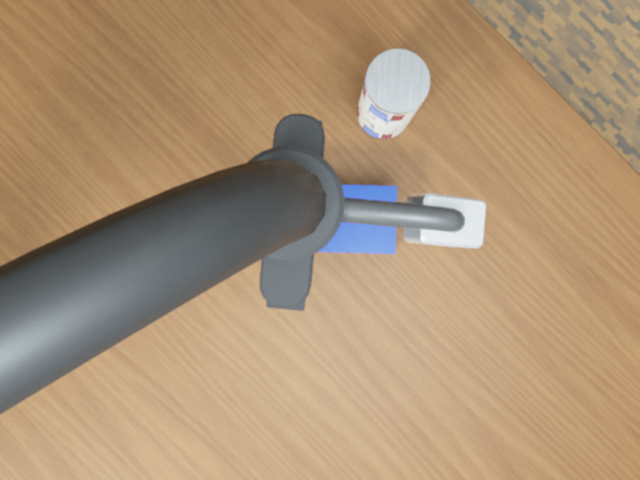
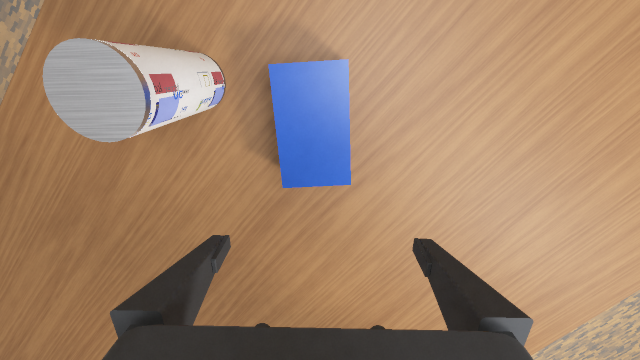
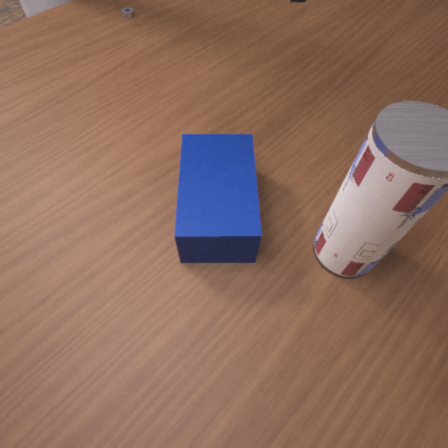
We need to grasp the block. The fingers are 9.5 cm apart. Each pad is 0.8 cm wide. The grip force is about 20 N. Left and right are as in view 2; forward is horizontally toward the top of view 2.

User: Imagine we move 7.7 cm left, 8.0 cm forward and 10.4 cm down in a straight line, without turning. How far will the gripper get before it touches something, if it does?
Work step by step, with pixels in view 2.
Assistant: Path of the gripper's tip: (321, 242) to (222, 74)
Height above the table: 16.4 cm to 6.0 cm
After 8.5 cm, a finger hits the can at (136, 129).
Answer: About 8.5 cm
